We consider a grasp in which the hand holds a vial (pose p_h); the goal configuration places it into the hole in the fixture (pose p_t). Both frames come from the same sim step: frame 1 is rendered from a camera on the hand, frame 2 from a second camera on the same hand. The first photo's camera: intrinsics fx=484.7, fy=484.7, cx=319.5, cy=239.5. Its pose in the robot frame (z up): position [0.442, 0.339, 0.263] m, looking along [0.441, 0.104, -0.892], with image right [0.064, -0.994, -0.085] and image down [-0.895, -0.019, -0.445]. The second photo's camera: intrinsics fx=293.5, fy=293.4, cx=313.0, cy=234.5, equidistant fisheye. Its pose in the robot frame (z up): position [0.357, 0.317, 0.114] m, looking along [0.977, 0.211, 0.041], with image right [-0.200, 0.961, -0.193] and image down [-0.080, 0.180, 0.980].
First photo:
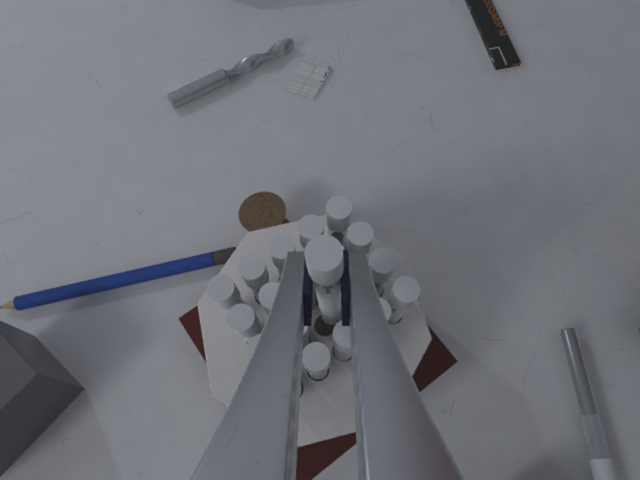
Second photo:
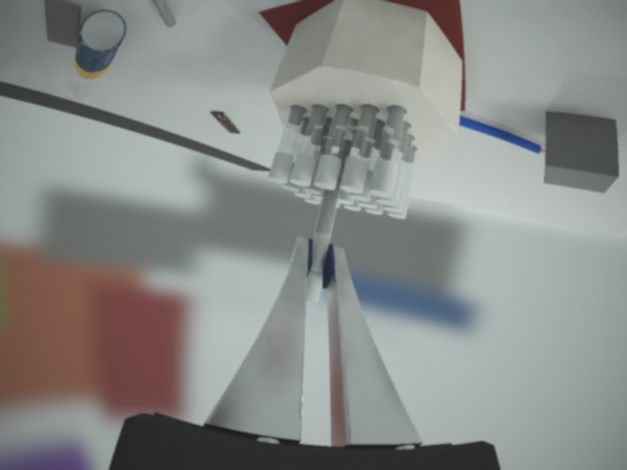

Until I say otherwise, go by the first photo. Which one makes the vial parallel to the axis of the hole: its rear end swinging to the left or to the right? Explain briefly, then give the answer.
Leading end at (331, 314)
50 mm back along its center line: (327, 280)
If it were straight, that would be at (332, 279)
The difference has a component of 5.8 px to the left
At about 3.28 px/mm, that's 5.8 / 3.28 = 1.8 mm
Its rear end leans asin(1.8 / 50) = 2° that way, so its leading end points to the right
Answer: Right
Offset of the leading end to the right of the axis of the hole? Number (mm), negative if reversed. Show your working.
Leading end at (331, 314), hole at (324, 325)
Gap along the axis ≈ 20.4 mm
Pushed straight in, it lands at (331, 324)
Its miss has a component of 6.4 px to the right
Scale that way ≈ 2.27 px/mm
Offset = 6.4 / 2.27 = 2.8 mm
Answer: 2.8
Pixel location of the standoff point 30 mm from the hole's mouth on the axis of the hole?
(324, 310)
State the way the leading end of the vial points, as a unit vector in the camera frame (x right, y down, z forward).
[0.05, 0.35, 0.93]
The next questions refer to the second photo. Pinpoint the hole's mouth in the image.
(352, 121)
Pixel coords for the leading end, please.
(339, 154)
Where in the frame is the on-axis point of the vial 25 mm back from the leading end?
(329, 200)
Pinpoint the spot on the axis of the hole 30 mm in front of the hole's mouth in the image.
(340, 172)
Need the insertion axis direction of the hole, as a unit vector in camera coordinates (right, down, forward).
[0.25, -0.97, 0.07]
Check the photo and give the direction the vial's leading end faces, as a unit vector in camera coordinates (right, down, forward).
[0.21, -0.98, 0.06]
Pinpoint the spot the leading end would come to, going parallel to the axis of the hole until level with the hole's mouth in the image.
(347, 120)
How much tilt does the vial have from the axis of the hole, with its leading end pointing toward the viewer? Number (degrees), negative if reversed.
0
